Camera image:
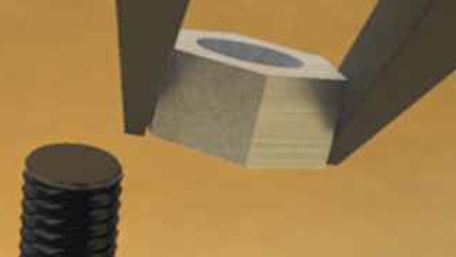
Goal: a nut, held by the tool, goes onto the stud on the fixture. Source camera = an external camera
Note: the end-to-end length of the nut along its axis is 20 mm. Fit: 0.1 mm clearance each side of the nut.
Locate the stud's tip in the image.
(73, 162)
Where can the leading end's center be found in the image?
(228, 137)
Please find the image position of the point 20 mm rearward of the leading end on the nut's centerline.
(249, 54)
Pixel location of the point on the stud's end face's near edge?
(68, 182)
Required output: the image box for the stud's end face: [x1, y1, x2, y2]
[27, 142, 119, 182]
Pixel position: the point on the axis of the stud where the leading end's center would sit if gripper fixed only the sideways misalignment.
(75, 130)
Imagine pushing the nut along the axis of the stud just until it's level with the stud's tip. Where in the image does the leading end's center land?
(224, 169)
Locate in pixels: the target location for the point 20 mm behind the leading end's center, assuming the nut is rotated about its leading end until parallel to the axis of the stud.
(239, 55)
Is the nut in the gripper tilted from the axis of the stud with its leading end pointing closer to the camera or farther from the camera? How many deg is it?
closer, 7.7 deg
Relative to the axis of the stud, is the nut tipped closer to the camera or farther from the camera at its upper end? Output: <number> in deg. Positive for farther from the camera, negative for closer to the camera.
7.7
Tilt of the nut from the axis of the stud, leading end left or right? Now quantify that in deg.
left, 6.7 deg
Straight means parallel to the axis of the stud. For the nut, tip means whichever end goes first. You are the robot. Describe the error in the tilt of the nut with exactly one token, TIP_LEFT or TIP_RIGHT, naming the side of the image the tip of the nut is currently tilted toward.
TIP_LEFT
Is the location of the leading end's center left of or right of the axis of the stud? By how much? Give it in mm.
right, 35 mm
